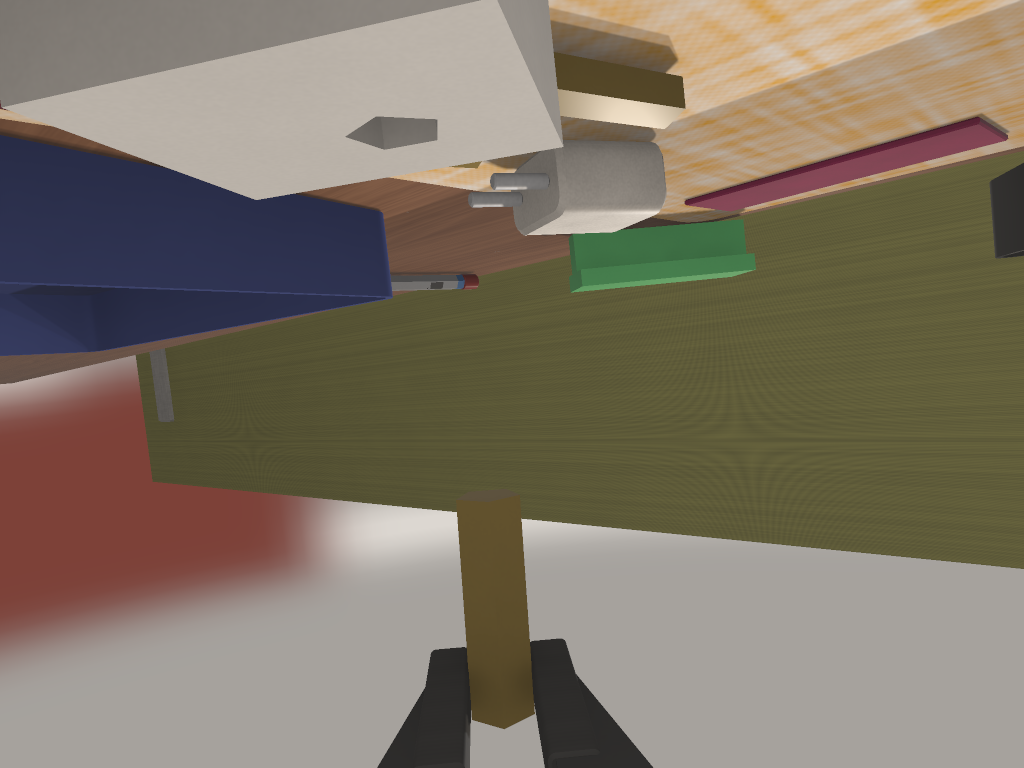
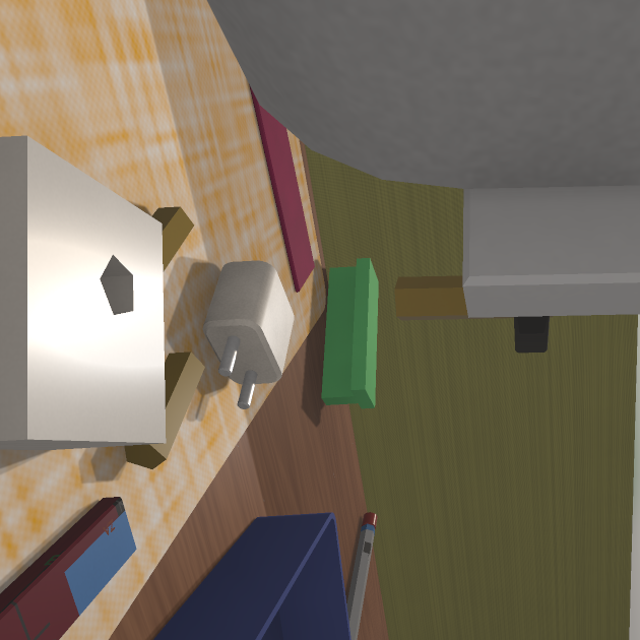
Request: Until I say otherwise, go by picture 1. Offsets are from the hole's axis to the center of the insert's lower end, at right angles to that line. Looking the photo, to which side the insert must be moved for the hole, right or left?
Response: Left

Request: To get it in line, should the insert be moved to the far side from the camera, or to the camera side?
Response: To the camera side, 25 mm.

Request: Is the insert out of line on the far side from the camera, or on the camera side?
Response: On the far side from the camera, 25 mm.

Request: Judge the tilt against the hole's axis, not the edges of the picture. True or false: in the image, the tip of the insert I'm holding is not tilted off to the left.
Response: True

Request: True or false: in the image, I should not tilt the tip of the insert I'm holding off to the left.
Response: False

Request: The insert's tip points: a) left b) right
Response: b
